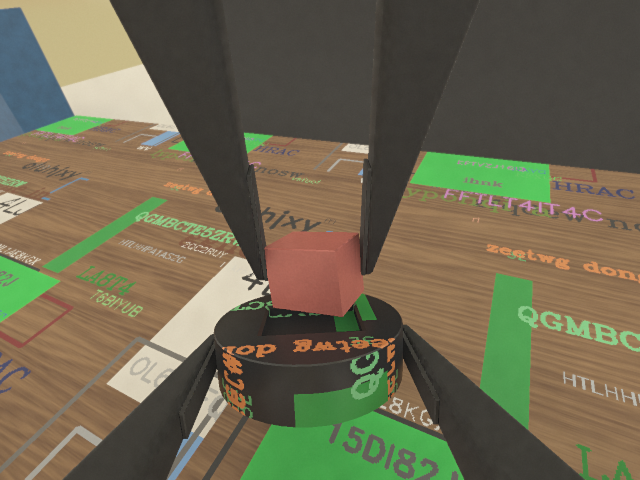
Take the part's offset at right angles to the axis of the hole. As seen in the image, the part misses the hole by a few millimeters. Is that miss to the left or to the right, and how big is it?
To the right, 2.7 mm
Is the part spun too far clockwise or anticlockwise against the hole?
clockwise
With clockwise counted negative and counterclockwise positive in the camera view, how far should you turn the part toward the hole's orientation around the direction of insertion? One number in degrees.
+29°
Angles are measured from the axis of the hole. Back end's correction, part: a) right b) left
a
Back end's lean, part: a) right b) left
b
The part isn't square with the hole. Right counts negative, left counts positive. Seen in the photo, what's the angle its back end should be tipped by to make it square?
-5°
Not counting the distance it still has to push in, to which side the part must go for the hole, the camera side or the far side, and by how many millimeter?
To the camera side, 6.1 mm.
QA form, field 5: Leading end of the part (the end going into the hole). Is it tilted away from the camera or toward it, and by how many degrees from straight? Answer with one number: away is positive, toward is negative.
6°
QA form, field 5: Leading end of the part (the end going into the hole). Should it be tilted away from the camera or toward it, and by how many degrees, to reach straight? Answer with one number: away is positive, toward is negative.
-6°
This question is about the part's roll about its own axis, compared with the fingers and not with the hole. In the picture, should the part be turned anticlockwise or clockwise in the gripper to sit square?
anticlockwise
